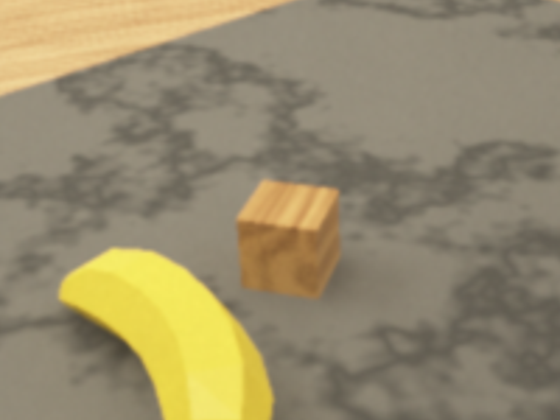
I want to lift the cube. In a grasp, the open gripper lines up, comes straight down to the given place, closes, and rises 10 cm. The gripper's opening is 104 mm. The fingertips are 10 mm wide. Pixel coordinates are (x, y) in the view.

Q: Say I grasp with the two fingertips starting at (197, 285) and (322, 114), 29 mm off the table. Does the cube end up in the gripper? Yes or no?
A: No
